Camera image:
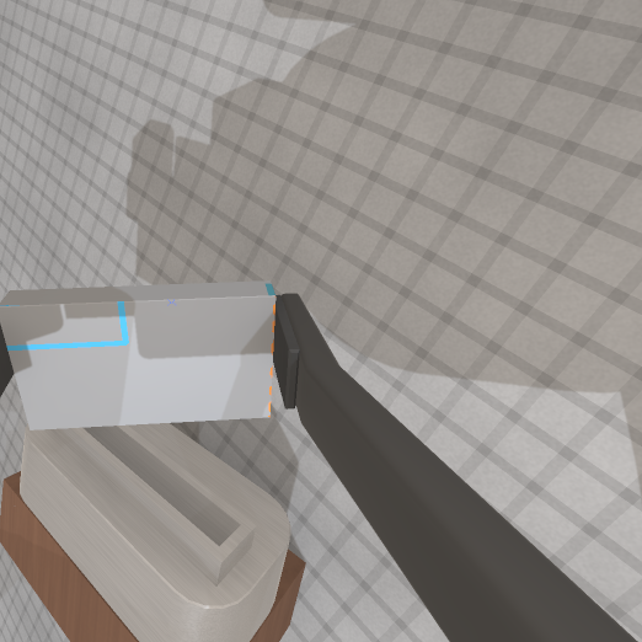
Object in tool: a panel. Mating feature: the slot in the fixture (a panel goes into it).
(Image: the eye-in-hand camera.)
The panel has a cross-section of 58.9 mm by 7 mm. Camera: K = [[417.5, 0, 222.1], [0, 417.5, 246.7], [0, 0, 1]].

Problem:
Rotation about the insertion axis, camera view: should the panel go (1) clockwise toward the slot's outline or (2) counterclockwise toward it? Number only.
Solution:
1

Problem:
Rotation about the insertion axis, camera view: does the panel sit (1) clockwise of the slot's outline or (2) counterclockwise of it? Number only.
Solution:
2

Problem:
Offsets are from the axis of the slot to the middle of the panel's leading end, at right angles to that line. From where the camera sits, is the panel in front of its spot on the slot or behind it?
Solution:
in front

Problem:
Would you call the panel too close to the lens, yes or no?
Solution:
Yes

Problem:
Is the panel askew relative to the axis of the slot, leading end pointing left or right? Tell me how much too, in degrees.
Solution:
12° right

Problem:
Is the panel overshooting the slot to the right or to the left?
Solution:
right

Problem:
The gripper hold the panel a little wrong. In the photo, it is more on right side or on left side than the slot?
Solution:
Right side

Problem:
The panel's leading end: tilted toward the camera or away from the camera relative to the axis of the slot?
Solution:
Away

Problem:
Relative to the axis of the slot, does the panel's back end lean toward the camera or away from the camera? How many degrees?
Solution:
13° toward

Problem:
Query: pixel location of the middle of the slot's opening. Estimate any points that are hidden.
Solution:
(141, 461)

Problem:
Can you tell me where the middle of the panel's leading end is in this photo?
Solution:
(153, 413)

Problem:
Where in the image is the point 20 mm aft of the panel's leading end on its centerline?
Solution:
(146, 349)

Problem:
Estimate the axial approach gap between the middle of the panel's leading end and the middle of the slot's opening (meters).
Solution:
0.016

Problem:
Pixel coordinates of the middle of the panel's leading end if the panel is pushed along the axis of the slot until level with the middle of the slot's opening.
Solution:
(144, 466)

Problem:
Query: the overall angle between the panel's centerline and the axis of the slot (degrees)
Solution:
17
